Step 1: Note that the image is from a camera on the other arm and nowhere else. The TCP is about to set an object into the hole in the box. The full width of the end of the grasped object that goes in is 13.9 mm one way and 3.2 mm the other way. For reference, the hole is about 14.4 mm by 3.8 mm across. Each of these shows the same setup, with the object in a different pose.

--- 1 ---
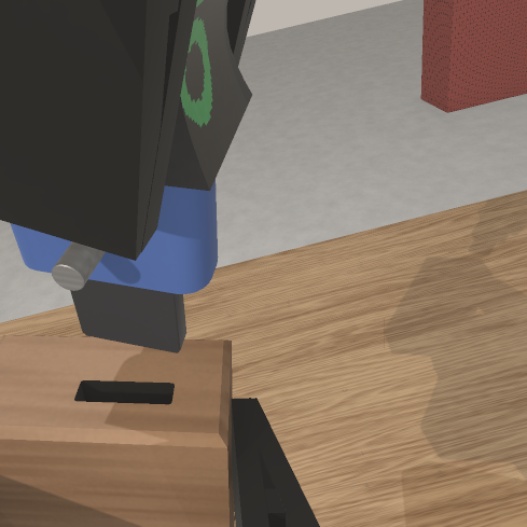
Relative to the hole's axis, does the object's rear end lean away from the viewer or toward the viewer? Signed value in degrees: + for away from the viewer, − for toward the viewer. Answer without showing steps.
-6

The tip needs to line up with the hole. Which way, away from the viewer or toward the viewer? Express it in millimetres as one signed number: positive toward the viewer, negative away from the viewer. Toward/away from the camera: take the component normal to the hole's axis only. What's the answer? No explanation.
-1.0

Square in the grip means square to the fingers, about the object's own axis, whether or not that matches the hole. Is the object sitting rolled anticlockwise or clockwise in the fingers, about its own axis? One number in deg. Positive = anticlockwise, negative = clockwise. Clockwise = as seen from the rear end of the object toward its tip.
0

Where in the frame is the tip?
[134, 335]

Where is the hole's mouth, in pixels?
[125, 391]

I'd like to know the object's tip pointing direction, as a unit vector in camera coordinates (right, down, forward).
[0.03, 0.81, 0.58]

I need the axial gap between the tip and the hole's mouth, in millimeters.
11.7 mm

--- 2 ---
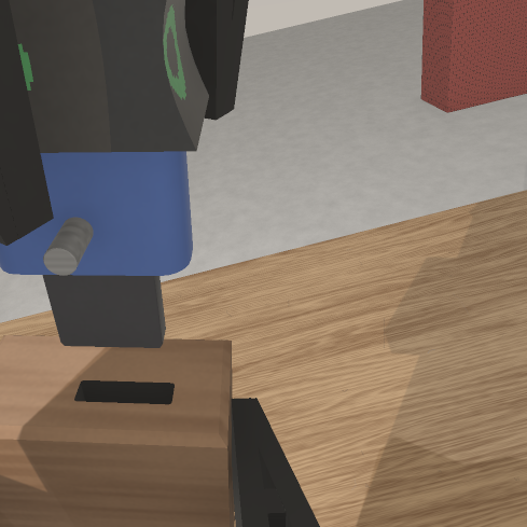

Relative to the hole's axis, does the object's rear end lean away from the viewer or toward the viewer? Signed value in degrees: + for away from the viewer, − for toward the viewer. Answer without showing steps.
0

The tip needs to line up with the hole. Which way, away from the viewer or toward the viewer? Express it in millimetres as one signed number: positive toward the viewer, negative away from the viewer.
0.1

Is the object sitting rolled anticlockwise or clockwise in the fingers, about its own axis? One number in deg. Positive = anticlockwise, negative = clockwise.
28

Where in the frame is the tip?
[114, 338]

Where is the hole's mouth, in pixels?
[125, 391]

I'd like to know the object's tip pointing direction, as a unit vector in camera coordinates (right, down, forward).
[0.04, 0.87, 0.50]

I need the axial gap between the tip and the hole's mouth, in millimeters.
10.9 mm

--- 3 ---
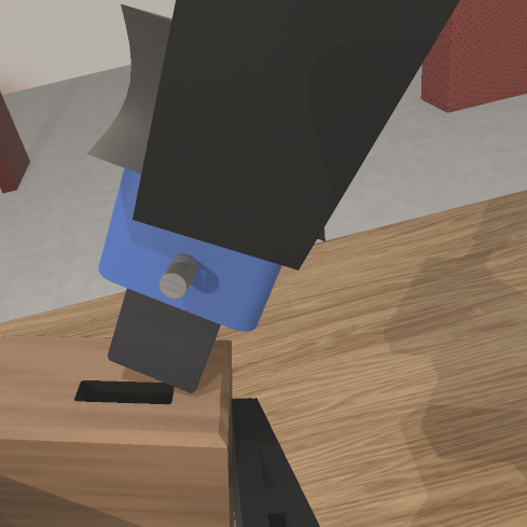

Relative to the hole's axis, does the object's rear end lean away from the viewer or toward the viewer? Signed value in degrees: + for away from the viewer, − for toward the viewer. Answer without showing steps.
4

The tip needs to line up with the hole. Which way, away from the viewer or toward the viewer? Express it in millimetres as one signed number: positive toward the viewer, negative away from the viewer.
0.7

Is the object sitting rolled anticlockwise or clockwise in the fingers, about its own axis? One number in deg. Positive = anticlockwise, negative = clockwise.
-9

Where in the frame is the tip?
[153, 370]

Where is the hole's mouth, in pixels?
[125, 391]

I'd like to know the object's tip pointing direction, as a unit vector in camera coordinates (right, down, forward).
[-0.30, 0.89, 0.34]

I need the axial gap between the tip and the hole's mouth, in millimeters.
2.4 mm

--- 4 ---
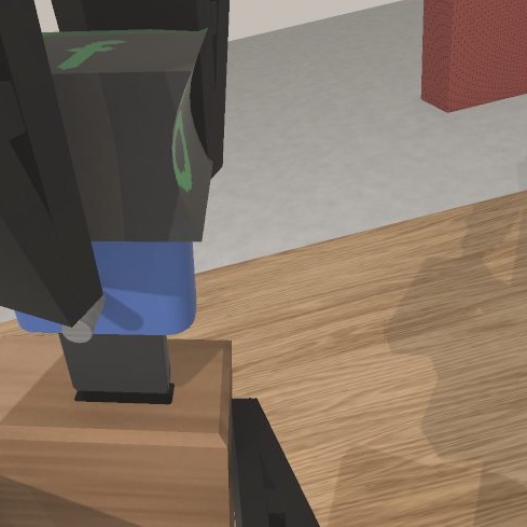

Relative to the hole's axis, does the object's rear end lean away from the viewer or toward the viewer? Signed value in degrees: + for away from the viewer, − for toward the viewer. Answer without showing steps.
0

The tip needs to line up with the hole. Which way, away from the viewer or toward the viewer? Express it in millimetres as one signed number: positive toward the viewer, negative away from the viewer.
0.2

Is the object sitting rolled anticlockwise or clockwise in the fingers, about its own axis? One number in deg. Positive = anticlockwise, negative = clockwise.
21

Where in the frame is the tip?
[123, 383]

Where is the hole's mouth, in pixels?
[125, 391]

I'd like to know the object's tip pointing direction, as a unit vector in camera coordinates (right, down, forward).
[0.04, 0.86, 0.50]

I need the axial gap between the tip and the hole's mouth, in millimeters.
1.8 mm

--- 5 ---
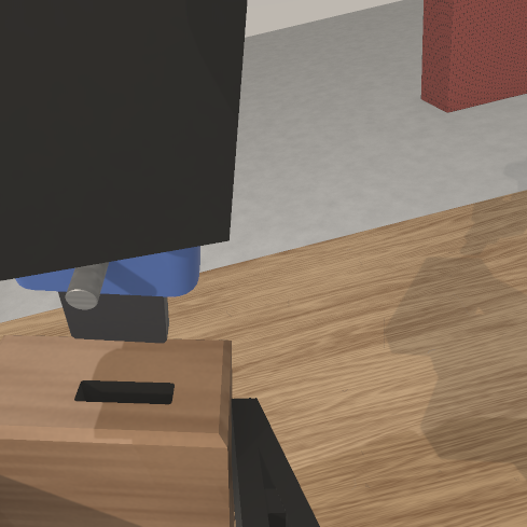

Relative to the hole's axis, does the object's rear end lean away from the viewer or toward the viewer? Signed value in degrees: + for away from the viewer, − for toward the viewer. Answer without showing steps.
-11

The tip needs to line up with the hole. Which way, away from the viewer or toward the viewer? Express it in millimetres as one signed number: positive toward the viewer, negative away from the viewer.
4.0

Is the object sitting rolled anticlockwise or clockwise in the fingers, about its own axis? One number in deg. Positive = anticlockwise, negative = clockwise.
-17

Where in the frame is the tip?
[121, 332]

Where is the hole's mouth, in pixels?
[125, 391]

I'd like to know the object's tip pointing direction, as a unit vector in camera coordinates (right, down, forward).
[-0.02, 0.76, 0.65]

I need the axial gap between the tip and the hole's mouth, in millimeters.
8.0 mm

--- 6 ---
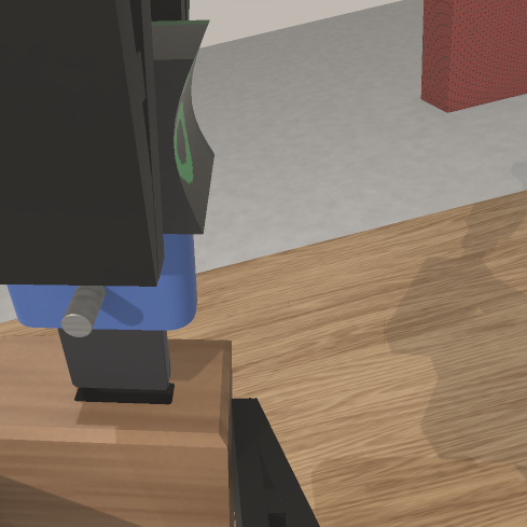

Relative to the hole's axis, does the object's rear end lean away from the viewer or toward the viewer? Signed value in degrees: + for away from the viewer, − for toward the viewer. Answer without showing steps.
0

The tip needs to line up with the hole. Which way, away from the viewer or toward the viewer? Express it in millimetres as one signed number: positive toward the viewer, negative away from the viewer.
0.0

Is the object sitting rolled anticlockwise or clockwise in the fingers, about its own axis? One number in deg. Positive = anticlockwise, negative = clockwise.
0

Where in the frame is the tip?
[122, 379]

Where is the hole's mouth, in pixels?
[125, 391]

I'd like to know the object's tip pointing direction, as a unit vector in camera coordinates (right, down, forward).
[0.04, 0.87, 0.50]

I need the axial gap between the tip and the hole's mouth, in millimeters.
2.6 mm

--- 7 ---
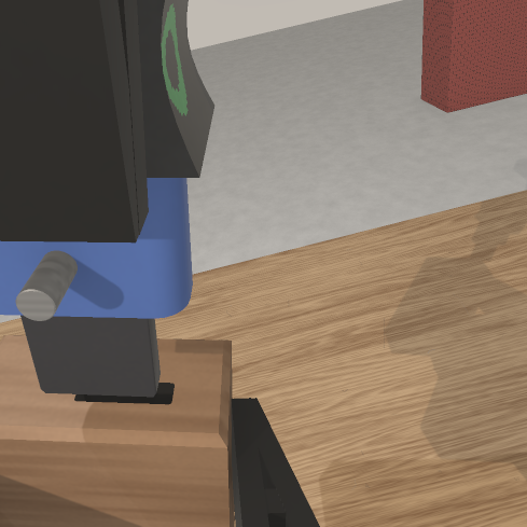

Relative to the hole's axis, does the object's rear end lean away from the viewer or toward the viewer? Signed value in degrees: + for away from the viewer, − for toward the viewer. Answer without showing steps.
2

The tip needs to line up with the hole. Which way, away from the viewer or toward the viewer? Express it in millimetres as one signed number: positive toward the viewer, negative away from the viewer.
-7.8

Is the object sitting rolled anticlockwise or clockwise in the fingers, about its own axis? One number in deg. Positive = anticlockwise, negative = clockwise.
0

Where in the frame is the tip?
[102, 384]

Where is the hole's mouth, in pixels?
[125, 391]

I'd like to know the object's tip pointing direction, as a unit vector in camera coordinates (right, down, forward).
[0.03, 0.89, 0.46]

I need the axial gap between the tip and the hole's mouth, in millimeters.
11.7 mm

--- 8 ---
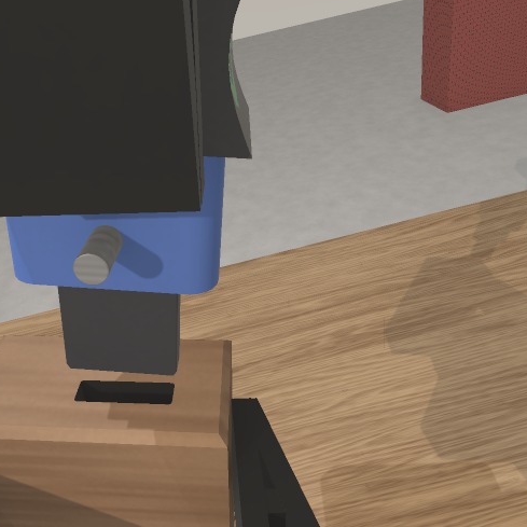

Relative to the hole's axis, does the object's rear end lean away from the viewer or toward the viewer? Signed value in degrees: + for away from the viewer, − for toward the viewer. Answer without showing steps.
4

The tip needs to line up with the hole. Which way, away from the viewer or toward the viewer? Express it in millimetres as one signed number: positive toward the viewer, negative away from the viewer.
-4.9

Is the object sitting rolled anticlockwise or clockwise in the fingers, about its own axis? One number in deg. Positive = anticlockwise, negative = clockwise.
0

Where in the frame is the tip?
[124, 363]

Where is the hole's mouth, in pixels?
[125, 391]

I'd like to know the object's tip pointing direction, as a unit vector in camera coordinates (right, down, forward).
[-0.04, 0.91, 0.42]

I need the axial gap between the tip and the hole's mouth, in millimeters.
11.1 mm
